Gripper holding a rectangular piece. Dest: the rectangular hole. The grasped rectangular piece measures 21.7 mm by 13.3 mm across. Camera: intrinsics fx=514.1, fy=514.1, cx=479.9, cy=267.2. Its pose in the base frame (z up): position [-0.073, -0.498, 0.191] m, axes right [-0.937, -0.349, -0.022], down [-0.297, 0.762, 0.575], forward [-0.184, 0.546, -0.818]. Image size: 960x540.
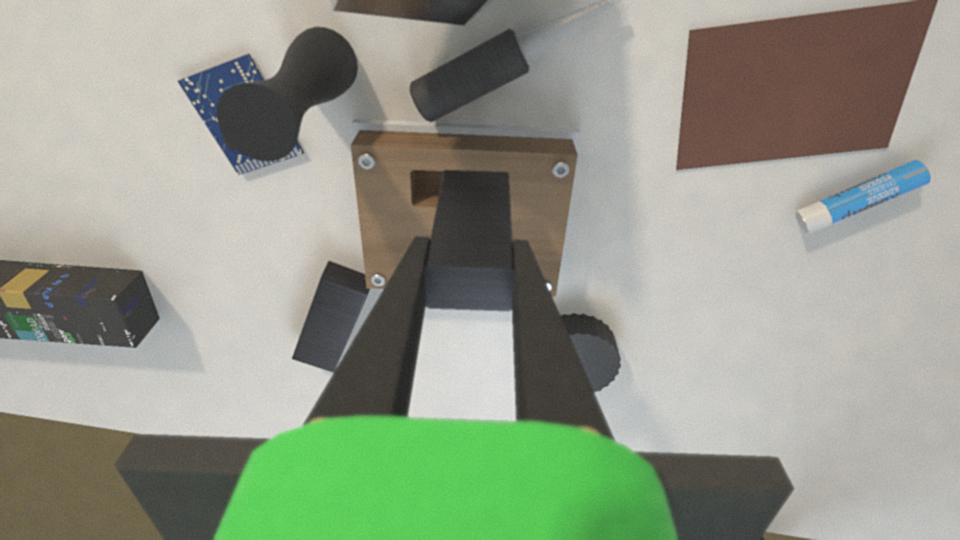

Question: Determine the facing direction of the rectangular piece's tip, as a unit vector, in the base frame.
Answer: [0.00, 0.00, -1.00]
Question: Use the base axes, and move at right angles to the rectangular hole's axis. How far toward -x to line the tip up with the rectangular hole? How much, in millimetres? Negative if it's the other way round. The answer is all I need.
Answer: -9.2
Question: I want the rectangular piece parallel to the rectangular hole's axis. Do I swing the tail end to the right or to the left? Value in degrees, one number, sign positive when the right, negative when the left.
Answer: 0
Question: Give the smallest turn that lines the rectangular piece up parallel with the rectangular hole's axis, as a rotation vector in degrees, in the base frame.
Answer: [0, 0, 0]
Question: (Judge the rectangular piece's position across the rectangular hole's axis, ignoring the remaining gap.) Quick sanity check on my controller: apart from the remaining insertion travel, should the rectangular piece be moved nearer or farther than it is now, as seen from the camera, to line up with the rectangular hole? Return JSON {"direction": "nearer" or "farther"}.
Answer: {"direction": "farther"}
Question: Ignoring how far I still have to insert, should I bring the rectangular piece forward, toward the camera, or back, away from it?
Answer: I should bring it back.
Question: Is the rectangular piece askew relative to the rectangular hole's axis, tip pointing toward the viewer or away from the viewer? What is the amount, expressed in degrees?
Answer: 0°
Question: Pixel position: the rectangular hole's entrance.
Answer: [442, 189]
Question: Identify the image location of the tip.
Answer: [475, 189]
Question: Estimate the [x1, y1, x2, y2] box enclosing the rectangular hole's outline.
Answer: [409, 169, 474, 208]
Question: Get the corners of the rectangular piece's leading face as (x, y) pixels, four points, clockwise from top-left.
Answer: [443, 169], [509, 171], [507, 207], [443, 205]
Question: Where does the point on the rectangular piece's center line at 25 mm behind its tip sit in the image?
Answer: [473, 227]
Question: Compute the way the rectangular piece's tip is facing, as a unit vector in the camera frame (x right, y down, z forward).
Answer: [0.02, -0.58, 0.82]
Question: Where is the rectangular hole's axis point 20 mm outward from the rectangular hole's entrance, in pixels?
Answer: [437, 216]
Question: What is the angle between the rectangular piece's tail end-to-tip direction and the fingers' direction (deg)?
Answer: 1
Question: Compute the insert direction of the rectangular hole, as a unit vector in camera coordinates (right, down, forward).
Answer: [0.02, -0.58, 0.82]
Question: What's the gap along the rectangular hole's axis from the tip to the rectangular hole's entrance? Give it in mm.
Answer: 16.3 mm
